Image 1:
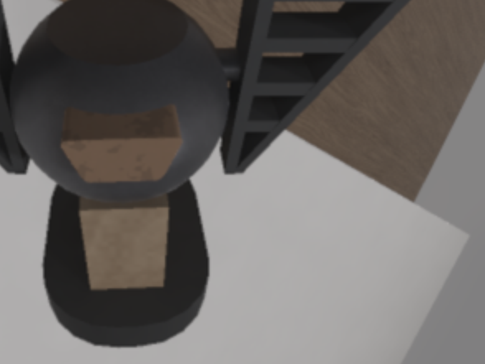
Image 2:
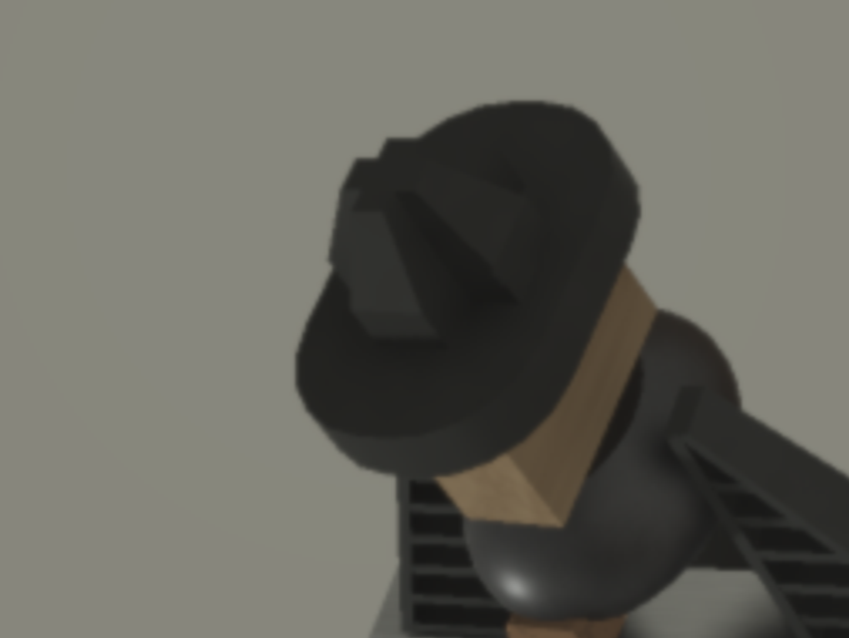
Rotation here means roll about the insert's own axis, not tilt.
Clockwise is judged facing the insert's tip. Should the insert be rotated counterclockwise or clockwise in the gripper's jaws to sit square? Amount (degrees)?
Counterclockwise, 2.9°
